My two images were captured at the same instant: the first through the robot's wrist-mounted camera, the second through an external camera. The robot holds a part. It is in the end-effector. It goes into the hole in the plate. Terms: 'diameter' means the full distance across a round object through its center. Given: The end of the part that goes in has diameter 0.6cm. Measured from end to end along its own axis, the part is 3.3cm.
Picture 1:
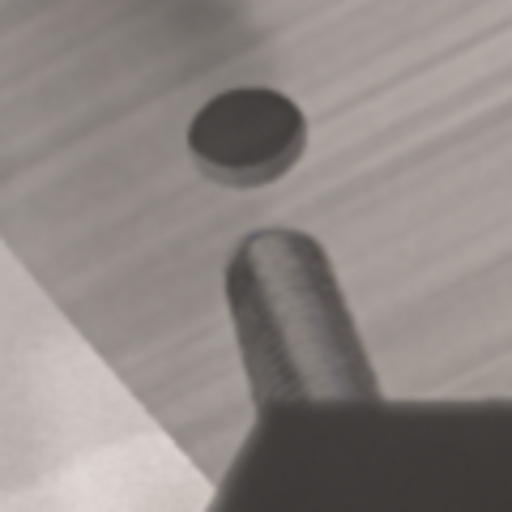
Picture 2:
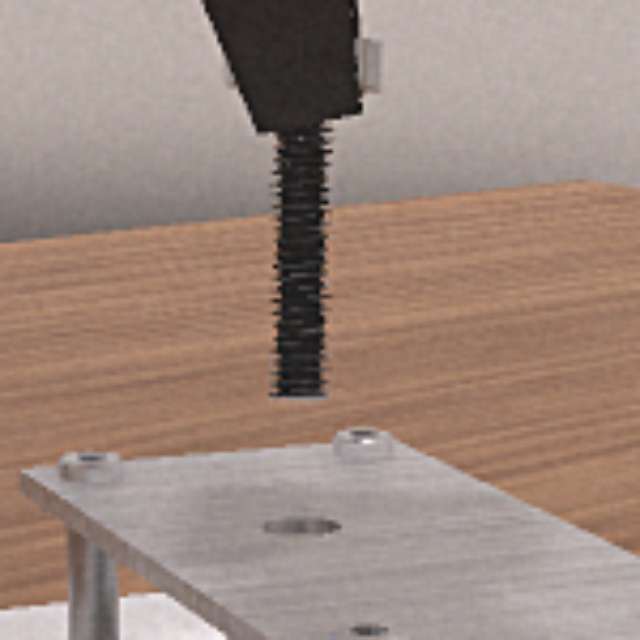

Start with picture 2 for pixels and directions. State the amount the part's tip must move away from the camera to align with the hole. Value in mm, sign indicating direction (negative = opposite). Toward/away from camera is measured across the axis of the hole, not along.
0.4

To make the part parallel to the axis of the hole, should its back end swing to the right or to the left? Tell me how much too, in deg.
left, 1 degree

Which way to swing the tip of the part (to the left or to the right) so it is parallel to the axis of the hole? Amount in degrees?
right, 1 degree

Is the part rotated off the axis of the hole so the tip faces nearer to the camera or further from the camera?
nearer

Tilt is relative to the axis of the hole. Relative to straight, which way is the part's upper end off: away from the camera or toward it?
Its upper end is off away from the camera.
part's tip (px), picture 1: (276, 270)
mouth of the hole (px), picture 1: (247, 139)
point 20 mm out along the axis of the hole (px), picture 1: (304, 360)
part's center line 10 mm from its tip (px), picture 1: (308, 372)
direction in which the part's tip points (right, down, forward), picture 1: [-0.27, -0.43, 0.86]
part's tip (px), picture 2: (299, 399)
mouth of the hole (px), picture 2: (301, 526)
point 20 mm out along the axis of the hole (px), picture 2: (301, 315)
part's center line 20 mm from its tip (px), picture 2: (302, 182)
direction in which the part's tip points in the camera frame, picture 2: [-0.02, 1.00, 0.05]
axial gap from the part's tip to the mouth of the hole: 12.2 mm
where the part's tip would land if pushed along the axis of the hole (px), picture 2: (299, 527)
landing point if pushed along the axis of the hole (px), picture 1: (245, 144)

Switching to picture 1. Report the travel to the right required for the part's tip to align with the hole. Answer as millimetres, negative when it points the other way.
0.2

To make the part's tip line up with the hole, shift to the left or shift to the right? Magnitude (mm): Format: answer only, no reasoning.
right, 0.2 mm
